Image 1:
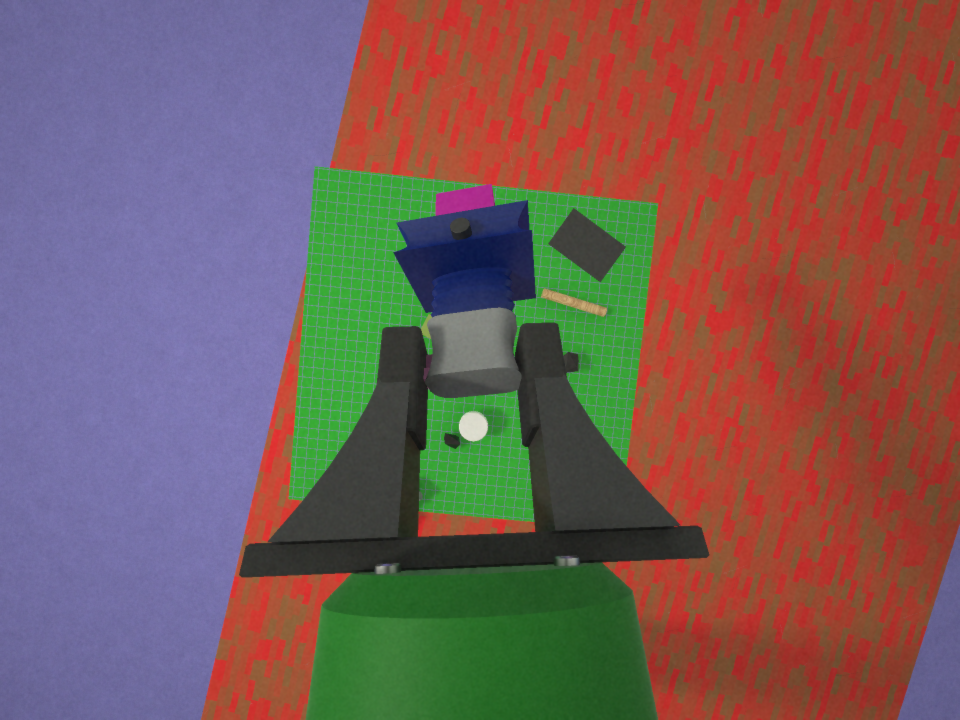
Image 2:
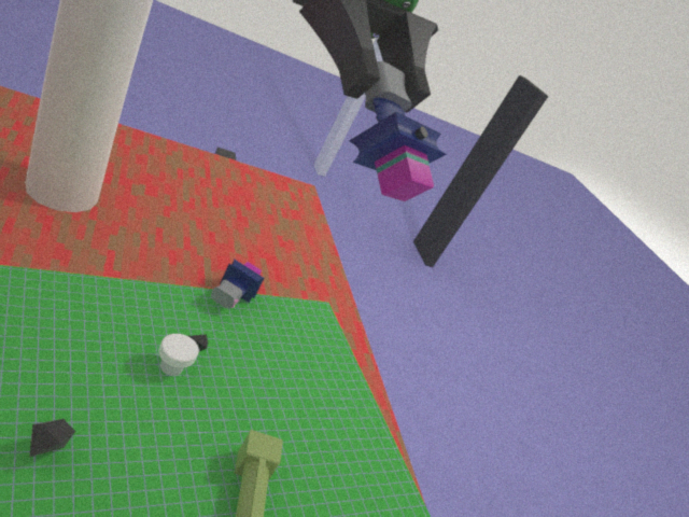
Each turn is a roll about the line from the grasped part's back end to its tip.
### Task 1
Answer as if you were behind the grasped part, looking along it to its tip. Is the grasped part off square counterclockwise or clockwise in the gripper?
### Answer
counterclockwise
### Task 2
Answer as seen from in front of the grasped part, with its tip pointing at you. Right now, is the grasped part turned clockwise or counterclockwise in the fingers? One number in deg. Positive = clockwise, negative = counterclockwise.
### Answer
10
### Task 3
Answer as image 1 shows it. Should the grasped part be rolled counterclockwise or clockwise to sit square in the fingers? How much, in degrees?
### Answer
10 degrees clockwise
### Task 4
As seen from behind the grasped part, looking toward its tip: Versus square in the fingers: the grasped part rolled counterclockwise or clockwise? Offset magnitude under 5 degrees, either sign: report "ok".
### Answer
counterclockwise
